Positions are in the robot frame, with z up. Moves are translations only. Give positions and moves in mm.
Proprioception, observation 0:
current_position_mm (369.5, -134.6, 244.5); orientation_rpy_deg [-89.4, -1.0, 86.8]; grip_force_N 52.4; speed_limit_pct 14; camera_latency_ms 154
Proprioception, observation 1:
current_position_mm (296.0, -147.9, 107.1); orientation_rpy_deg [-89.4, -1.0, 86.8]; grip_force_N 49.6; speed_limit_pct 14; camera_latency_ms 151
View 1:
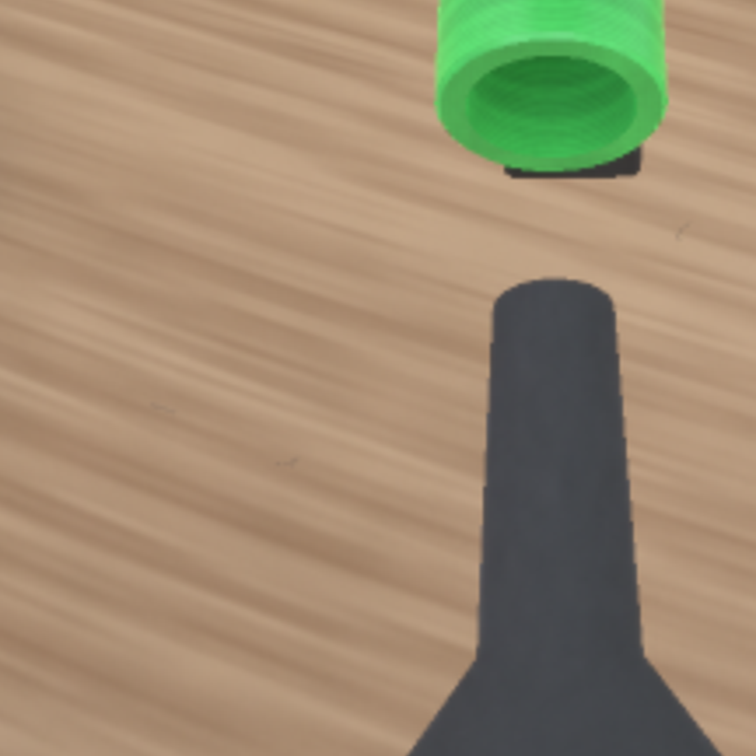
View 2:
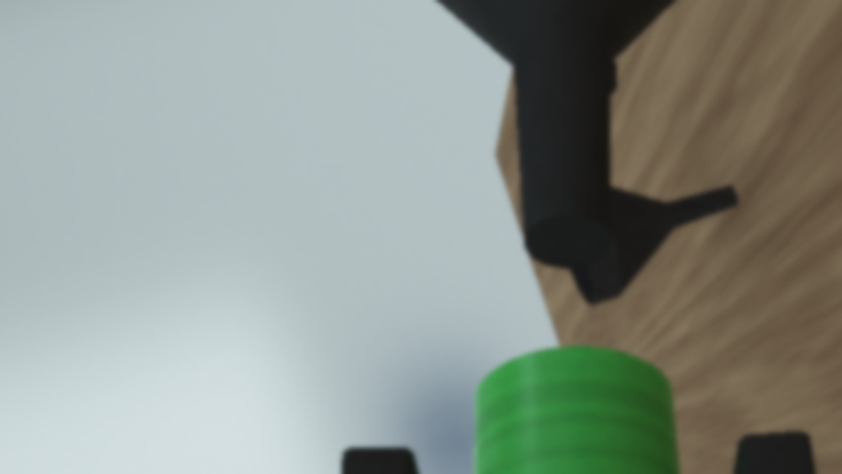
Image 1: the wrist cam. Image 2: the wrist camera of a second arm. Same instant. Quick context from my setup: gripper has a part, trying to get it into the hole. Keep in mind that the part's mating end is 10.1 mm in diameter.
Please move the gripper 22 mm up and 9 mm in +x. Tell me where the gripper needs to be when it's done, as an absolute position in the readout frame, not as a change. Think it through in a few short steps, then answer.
Now at (296.0, -147.9, 107.1)
Move by (9.0, 0.0, 22.0)
x: 296.0 + 9.0 = 305.0
y: -147.9 + 0.0 = -147.9
z: 107.1 + 22.0 = 129.1
Final answer: (305.0, -147.9, 129.1)

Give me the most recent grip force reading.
49.6 N

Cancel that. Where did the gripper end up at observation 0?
(369.5, -134.6, 244.5)
